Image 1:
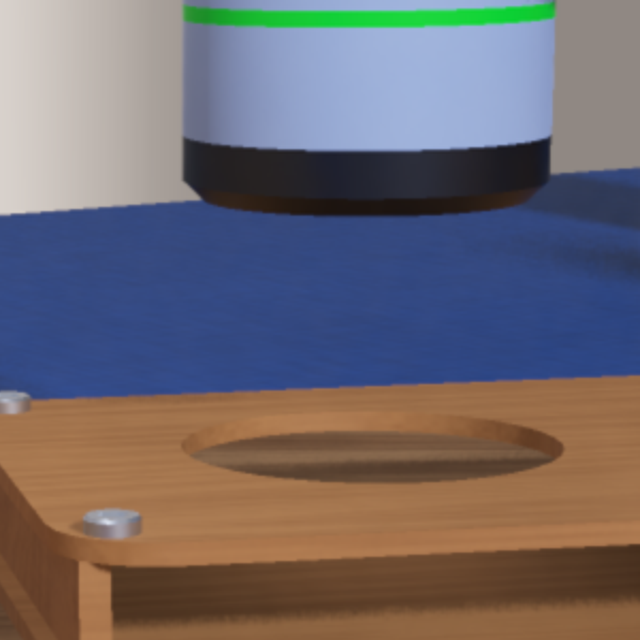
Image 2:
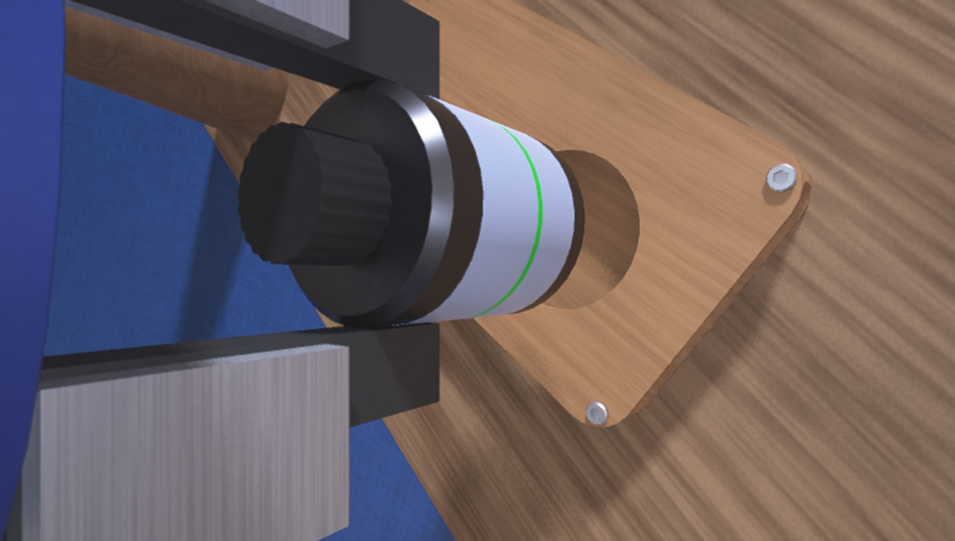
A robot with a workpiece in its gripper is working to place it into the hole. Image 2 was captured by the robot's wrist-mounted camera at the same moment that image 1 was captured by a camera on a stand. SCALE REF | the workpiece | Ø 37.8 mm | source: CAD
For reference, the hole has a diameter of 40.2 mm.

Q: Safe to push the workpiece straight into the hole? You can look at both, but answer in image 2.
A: Yes. It's lined up and straight, so guide it straight in.
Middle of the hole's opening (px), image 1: (371, 445)
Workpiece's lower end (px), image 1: (364, 197)
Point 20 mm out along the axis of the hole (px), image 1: (373, 257)
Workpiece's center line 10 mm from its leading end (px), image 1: (365, 101)
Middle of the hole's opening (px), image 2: (561, 229)
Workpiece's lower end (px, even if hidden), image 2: (507, 225)
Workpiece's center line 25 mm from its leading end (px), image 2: (431, 215)
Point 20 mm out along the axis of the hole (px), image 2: (519, 224)
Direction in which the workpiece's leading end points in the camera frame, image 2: [0.60, 0.01, 0.80]
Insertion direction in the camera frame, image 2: [0.60, 0.00, 0.80]
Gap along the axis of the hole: 26.2 mm
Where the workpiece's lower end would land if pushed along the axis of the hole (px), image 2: (563, 232)
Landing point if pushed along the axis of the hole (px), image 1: (361, 445)

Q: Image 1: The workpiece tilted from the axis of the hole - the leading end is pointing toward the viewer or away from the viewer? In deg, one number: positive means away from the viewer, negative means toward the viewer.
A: 0

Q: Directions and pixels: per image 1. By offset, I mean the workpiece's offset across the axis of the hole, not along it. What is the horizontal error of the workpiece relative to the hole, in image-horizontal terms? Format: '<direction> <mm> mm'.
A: left 1.0 mm

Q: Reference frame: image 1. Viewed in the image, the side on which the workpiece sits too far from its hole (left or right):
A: Left
